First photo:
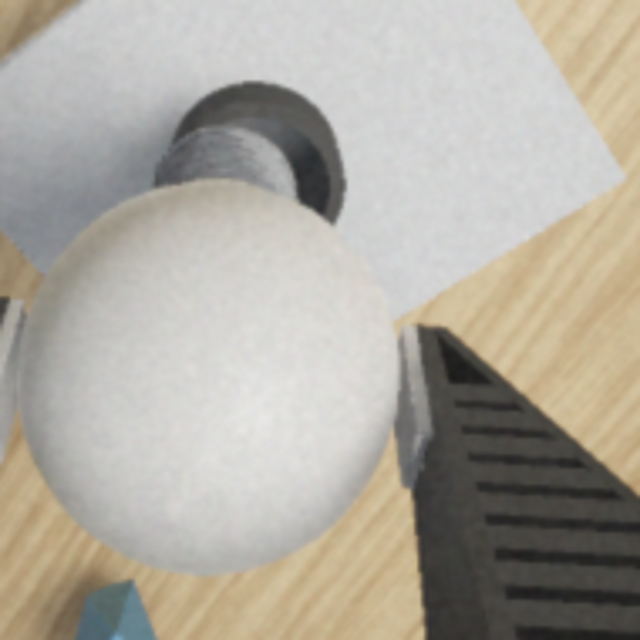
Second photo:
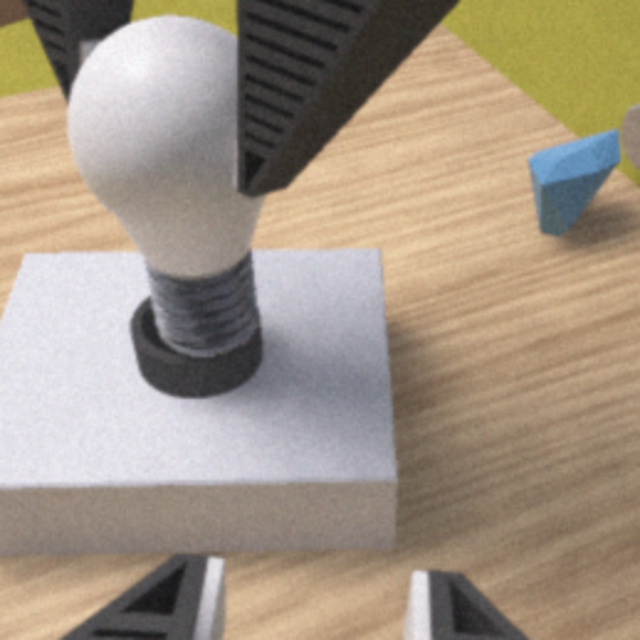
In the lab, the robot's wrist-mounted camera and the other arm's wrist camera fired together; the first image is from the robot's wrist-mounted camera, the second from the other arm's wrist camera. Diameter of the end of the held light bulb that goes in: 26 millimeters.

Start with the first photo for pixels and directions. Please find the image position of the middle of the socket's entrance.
[254, 189]
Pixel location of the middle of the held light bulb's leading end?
[225, 188]
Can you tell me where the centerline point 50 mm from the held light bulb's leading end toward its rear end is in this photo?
[212, 346]
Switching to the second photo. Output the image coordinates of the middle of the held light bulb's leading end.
[208, 324]
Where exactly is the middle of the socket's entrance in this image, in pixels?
[195, 319]
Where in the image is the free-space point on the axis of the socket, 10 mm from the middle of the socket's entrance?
[190, 288]
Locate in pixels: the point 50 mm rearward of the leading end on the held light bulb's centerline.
[182, 150]
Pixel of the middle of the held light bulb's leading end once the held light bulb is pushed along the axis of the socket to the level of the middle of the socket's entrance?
[209, 328]
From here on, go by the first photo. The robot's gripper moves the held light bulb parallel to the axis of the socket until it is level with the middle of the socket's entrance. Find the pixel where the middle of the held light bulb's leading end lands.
[225, 186]
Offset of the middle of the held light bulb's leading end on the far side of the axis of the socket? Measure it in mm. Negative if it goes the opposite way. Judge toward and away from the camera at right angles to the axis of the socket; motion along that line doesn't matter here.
-0.3
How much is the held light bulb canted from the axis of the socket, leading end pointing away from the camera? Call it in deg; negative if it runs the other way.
0.0
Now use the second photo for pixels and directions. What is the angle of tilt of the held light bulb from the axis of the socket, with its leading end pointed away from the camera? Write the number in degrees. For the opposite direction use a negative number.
0.0
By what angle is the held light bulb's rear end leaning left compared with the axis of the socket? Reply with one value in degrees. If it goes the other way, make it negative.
0.0
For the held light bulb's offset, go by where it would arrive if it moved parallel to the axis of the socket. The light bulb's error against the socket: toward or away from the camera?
Toward
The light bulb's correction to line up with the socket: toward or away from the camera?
Away
